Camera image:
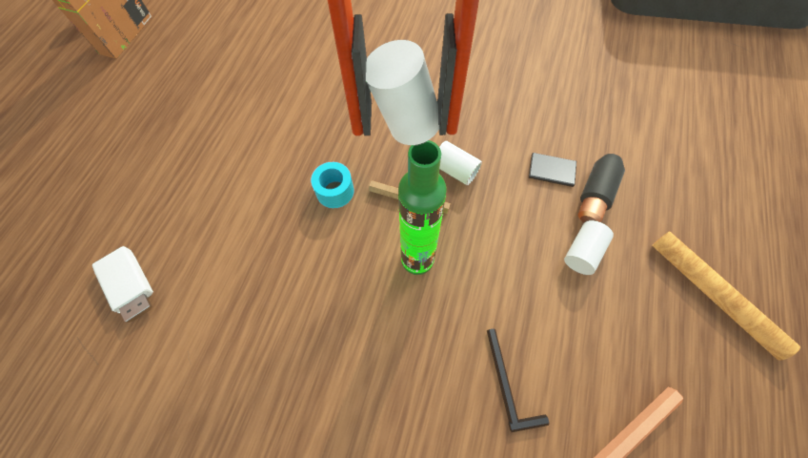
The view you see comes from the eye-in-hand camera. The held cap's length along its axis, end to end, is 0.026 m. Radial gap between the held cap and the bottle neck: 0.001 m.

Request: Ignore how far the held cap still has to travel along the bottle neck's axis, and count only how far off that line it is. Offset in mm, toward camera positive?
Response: -4 mm
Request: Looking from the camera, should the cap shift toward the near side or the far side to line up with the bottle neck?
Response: Near side
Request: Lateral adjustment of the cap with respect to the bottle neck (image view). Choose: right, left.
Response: Right
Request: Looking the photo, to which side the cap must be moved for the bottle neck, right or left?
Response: Right
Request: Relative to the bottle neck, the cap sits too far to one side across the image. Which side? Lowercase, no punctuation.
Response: left
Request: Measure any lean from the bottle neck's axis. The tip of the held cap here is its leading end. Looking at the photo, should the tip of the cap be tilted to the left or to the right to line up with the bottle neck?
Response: To the left.
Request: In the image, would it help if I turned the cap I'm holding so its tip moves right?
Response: No
